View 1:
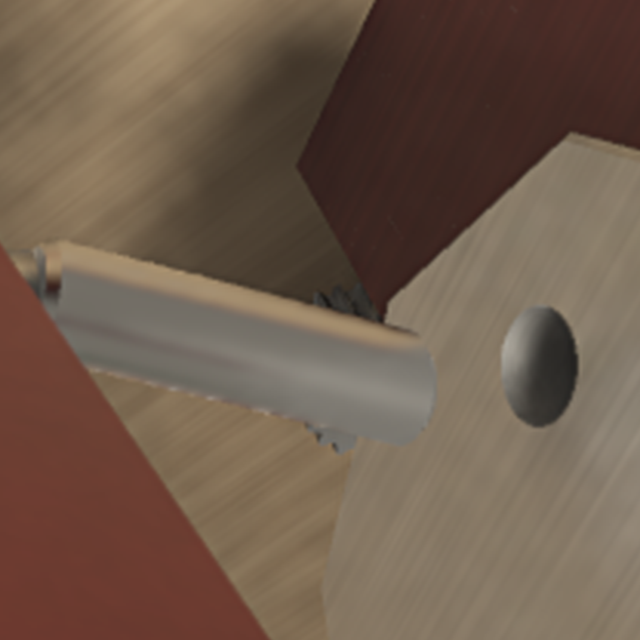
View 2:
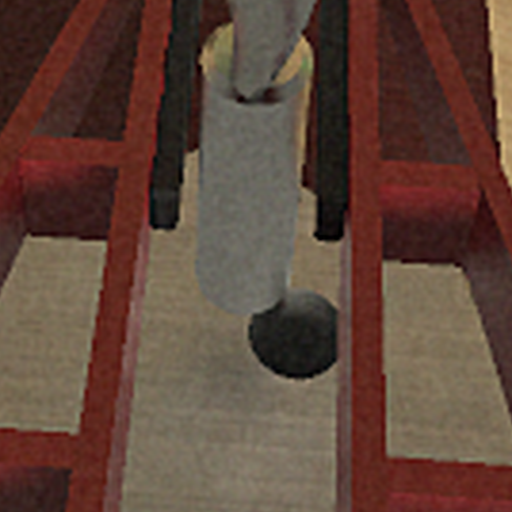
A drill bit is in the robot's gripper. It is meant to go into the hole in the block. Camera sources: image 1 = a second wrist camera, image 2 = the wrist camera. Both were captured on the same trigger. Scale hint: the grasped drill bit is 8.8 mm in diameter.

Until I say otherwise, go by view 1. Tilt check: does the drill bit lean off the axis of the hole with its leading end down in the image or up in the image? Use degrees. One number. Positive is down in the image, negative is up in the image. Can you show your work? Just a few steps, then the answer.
Leading end at (411, 389)
20 mm back along its center line: (177, 330)
If it were straight, that would be at (177, 330)
The difference has a component of 0.0 px up in the image
At about 13.45 px/mm, that's 0.0 / 13.45 = 0.0 mm
Its back end leans asin(0.0 / 20) = 0° that way
So: 0
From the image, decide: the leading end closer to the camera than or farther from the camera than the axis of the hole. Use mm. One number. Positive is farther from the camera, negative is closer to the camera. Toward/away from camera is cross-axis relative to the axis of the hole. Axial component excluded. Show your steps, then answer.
View 1: leading end at (411, 389), hole at (538, 365)
View 2: leading end at (243, 275), hole at (296, 332)
Let g be the gap along the axis, d the offset away from view 1's camera, and s the offset downward in view 1
s ≈ 4.1 mm
In view 1 it looks 8.6 mm out along the axis: 0.81 g + 0.58 d - 0.01 s = 8.6
In view 2 it looks -5.5 mm across the axis (right is positive): -0.61 d - 0.79 s = -5.5
Solving: g = 8.0 mm, d = 3.7 mm
So: 3.7
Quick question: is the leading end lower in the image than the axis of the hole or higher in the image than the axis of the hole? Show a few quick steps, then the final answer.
Leading end at (411, 389), hole at (538, 365)
Gap along the axis ≈ 8.1 mm
Pushed straight in, it lands at (503, 412)
Its miss has a component of 54.7 px down in the image
Scale that way ≈ 13.24 px/mm
Offset = 54.7 / 13.24 = 4.1 mm
So: lower
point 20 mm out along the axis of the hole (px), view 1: (303, 305)
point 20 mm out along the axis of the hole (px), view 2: (310, 213)
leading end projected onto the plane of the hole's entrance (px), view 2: (240, 321)
